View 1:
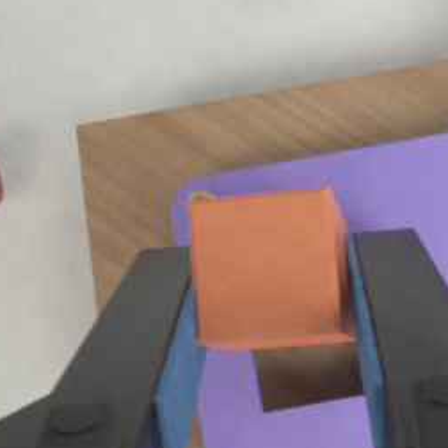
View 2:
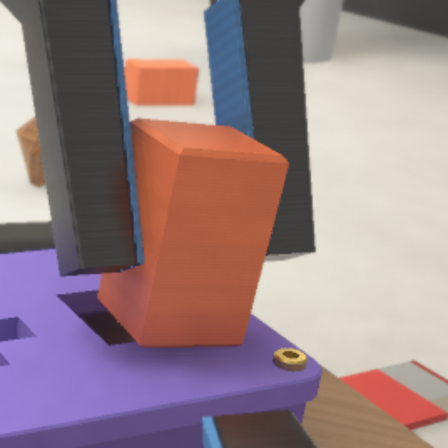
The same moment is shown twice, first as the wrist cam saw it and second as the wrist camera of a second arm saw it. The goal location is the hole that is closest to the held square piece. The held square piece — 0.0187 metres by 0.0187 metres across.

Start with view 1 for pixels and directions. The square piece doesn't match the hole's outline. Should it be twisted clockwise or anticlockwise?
anticlockwise
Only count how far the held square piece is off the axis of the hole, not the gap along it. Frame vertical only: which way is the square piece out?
Toward the top
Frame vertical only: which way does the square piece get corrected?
Toward the bottom
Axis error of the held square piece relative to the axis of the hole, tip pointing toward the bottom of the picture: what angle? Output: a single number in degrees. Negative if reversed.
-0.9
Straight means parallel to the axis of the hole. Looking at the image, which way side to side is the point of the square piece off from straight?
Right
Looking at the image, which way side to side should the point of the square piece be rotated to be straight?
Left
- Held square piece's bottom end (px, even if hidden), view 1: (295, 287)
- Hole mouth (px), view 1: (314, 337)
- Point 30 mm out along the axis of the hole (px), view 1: (310, 325)
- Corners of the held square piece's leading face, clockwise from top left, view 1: (242, 242), (342, 232), (351, 335), (248, 344)
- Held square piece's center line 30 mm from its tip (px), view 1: (264, 266)
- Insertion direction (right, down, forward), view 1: [0.04, 0.23, 0.97]
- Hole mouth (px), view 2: (134, 311)
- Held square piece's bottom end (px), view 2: (167, 325)
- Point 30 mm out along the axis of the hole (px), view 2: (153, 143)
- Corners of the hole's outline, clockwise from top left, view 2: (55, 294), (157, 282), (217, 329), (108, 345)
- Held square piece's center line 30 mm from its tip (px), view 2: (205, 150)
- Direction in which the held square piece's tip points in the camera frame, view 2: [-0.17, 0.89, 0.42]
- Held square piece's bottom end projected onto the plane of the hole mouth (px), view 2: (166, 330)
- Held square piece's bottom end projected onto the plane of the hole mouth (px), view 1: (295, 288)
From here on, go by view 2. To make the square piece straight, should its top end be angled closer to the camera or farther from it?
It should be angled closer to the camera.
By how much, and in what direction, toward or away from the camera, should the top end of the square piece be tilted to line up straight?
3.0° toward the camera
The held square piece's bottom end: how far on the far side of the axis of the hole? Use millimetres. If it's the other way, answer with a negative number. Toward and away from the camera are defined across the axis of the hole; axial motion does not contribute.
-6
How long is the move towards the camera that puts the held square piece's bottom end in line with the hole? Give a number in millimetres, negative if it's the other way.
-6
